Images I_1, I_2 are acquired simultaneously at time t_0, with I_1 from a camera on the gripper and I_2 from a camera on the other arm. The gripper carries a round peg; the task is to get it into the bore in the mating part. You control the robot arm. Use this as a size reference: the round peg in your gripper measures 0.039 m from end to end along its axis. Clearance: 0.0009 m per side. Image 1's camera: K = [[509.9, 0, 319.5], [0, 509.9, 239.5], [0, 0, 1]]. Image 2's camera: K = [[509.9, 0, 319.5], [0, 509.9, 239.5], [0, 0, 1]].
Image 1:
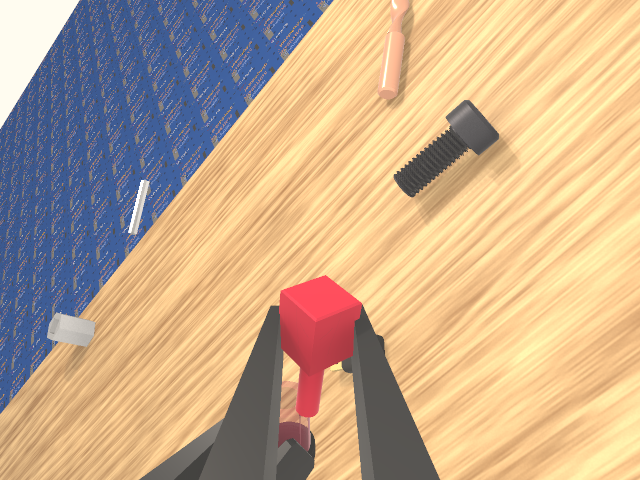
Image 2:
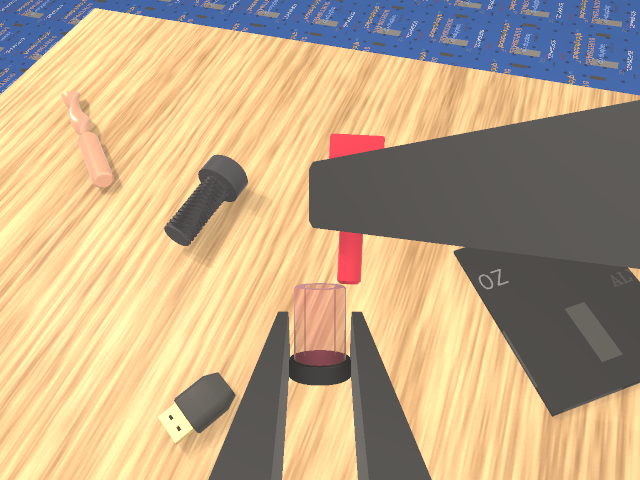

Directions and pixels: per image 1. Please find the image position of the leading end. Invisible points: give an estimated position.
(307, 410)
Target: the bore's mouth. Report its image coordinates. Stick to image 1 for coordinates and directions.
(285, 397)
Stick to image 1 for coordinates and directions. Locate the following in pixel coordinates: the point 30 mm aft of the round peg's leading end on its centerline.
(317, 325)
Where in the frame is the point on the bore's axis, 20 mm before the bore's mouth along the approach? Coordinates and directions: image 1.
(283, 344)
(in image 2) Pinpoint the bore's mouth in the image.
(320, 286)
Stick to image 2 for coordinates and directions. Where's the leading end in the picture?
(348, 283)
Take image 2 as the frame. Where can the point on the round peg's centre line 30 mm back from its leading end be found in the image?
(354, 174)
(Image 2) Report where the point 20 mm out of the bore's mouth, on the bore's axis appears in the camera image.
(320, 211)
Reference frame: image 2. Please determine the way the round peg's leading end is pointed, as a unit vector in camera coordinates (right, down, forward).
[-0.05, 1.00, -0.04]
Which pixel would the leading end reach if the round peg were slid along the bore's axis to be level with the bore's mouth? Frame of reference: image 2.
(348, 285)
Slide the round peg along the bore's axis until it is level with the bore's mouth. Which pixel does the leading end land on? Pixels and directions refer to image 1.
(307, 411)
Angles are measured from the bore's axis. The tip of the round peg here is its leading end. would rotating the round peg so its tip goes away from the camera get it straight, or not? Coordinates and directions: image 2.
yes
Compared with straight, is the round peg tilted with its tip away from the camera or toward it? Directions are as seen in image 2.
It's tilted with its tip toward the camera.
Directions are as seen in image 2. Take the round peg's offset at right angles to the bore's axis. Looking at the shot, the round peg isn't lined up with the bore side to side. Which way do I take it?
Left
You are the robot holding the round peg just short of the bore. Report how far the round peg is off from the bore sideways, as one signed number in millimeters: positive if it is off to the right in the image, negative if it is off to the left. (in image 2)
+7.8 mm
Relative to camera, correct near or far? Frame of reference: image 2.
Near
